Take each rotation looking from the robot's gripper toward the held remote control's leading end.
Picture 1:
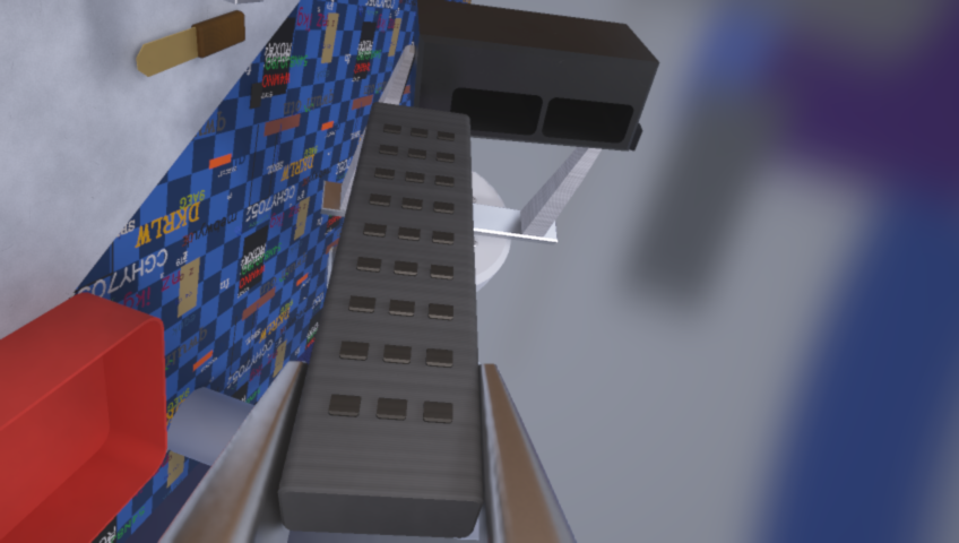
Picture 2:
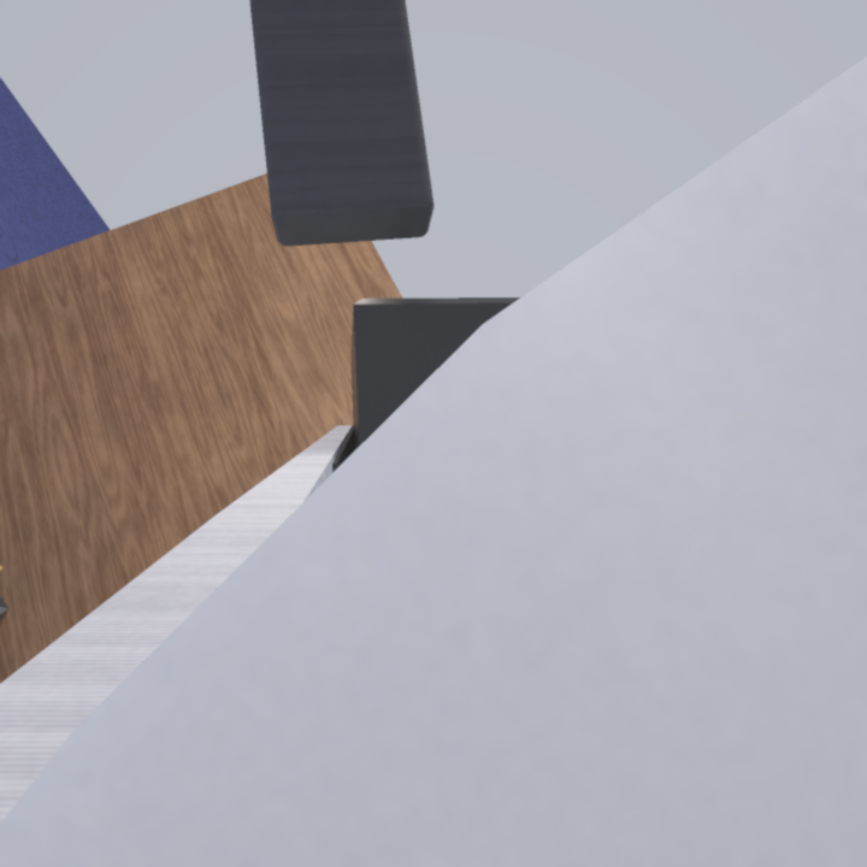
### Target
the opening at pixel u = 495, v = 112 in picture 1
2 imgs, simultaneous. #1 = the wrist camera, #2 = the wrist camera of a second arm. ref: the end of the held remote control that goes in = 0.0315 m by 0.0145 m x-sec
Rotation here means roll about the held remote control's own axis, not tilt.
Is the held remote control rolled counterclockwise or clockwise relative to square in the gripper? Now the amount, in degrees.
Clockwise, 6.3°
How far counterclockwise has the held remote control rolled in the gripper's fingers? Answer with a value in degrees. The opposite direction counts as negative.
-6.3
